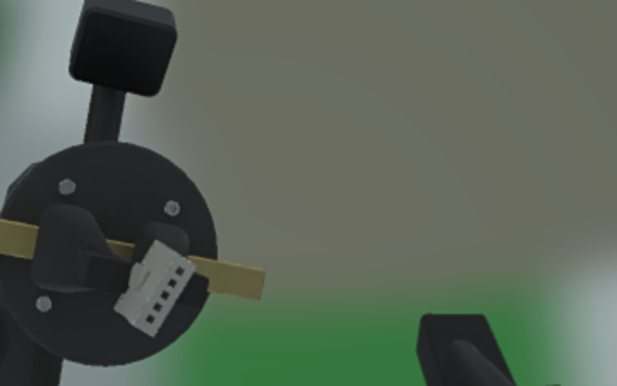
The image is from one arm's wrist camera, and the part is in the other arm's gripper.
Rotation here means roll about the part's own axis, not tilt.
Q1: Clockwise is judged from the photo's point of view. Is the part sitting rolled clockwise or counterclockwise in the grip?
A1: clockwise

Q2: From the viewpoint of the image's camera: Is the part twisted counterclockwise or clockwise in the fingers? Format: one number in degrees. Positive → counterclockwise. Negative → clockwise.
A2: -21
